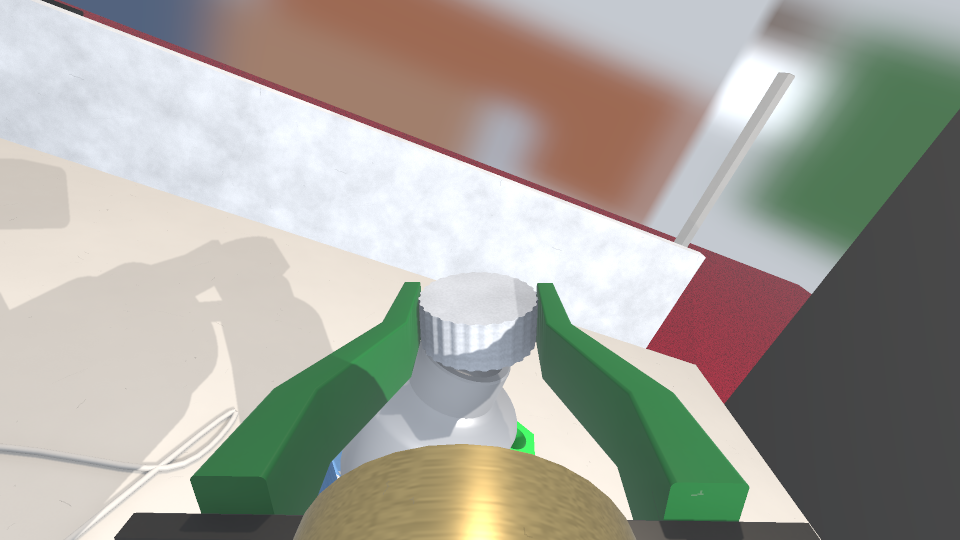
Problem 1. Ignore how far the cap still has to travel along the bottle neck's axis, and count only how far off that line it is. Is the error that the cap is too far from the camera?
No
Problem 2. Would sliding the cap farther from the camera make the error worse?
No
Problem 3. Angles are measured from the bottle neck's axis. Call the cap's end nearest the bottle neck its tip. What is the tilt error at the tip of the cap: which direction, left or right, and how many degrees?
Right, 21°
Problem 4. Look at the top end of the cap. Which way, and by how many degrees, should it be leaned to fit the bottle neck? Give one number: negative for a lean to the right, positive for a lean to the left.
-21°
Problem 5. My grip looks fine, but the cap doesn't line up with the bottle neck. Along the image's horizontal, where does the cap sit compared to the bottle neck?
To the right of it.
